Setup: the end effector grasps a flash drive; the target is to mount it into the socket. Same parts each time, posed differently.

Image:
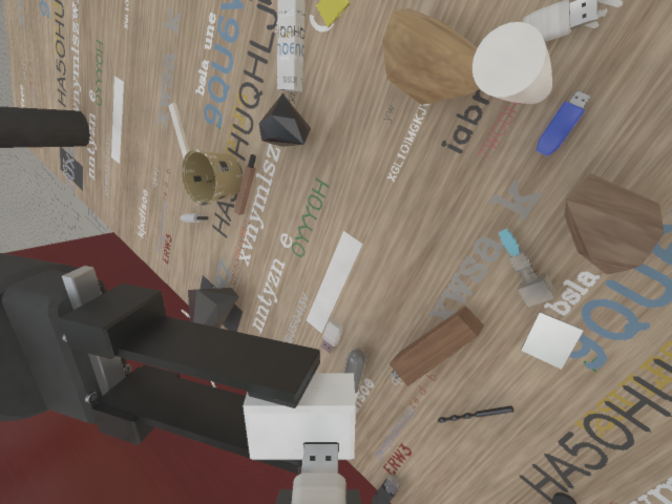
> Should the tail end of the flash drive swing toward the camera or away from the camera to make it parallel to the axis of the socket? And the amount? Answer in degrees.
0.0°
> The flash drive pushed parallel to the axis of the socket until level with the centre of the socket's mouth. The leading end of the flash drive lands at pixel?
(321, 447)

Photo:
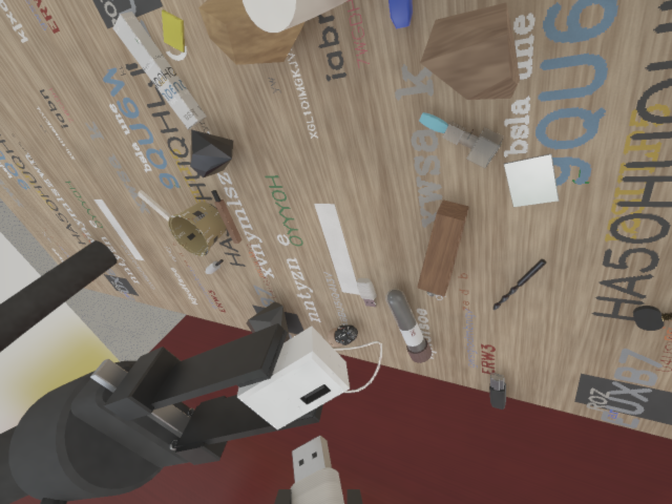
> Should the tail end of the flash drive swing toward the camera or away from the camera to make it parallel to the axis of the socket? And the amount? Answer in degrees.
toward, 3.8°
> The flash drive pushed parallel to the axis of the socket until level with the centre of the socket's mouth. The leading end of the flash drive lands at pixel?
(308, 394)
